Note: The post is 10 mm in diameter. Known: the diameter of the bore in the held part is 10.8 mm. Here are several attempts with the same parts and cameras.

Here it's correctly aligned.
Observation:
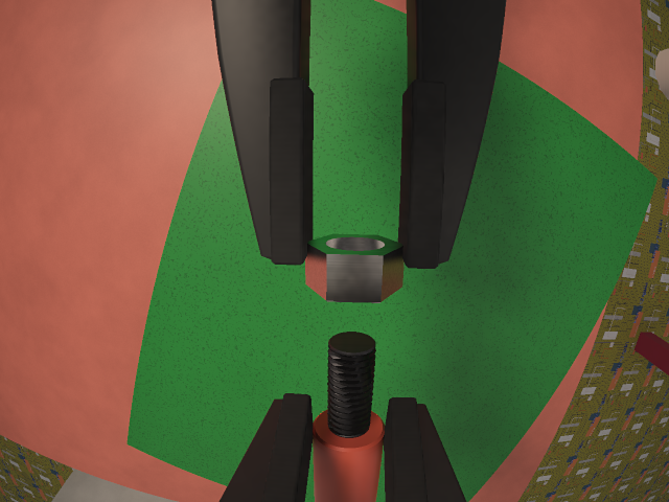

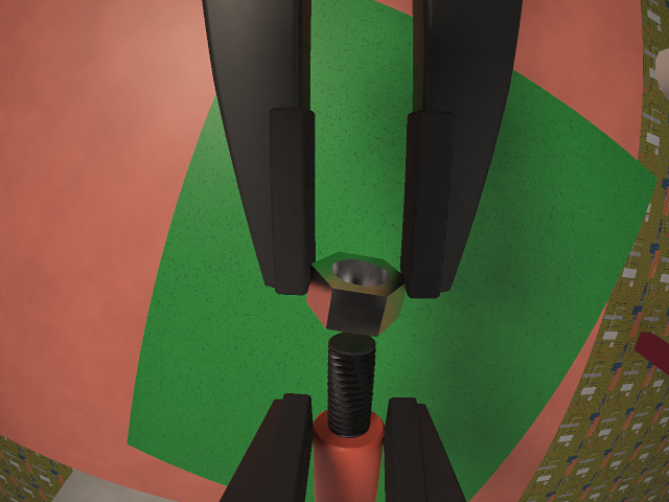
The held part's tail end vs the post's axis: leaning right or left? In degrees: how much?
right, 8°

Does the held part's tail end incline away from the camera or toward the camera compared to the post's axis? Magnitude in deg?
toward, 8°

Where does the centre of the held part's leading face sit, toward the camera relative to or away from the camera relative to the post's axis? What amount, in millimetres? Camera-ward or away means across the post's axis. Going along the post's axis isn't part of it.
0 mm

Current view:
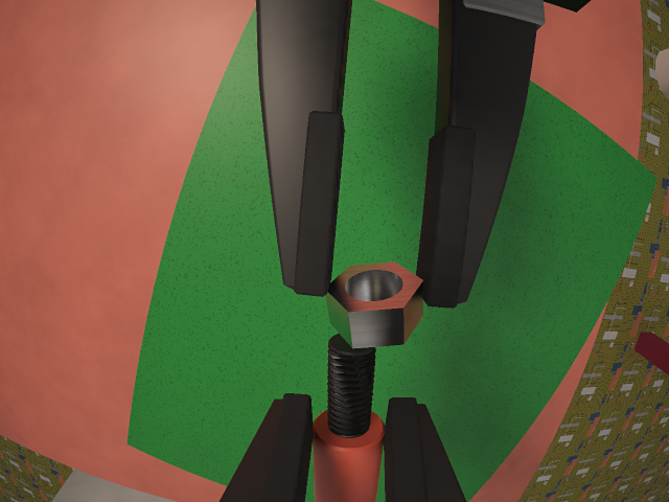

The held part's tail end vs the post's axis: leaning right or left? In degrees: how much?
left, 6°

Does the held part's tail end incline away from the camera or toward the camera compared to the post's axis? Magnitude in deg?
toward, 13°

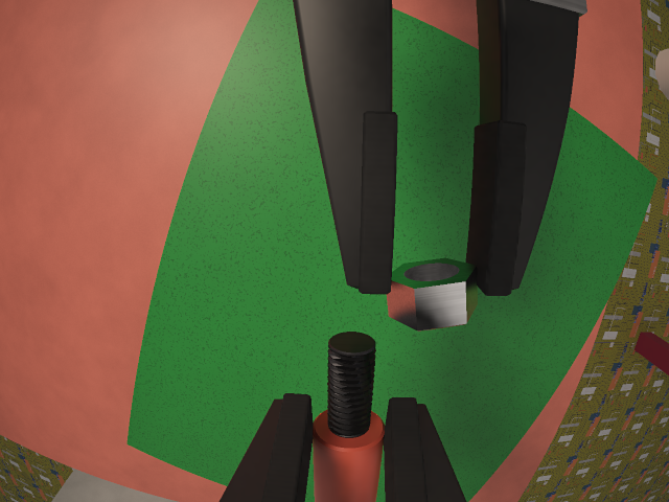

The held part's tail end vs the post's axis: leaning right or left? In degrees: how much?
left, 9°

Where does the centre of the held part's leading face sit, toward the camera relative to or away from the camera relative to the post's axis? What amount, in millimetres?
away, 3 mm
